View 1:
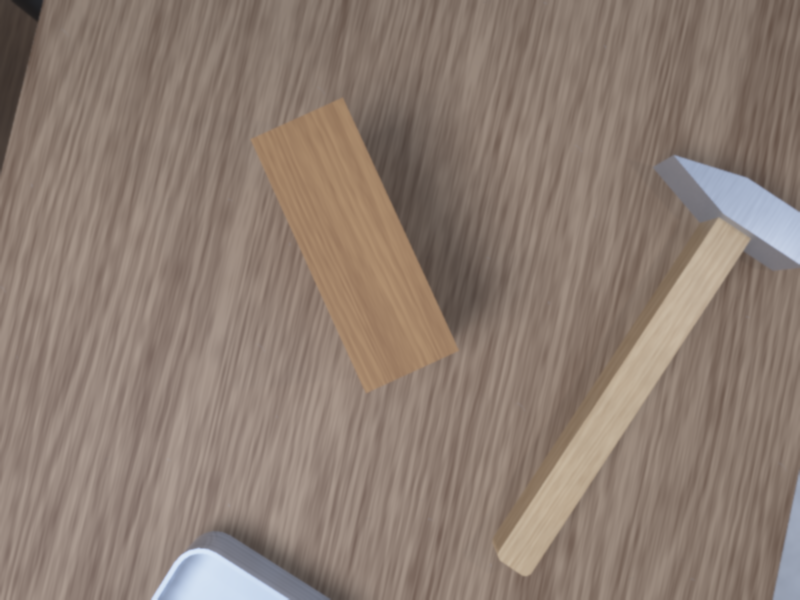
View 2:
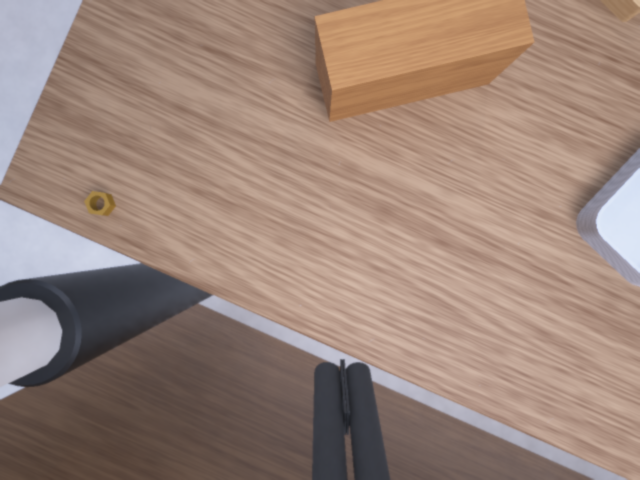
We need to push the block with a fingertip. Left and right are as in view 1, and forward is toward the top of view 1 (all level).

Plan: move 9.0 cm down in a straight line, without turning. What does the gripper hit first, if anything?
Nothing
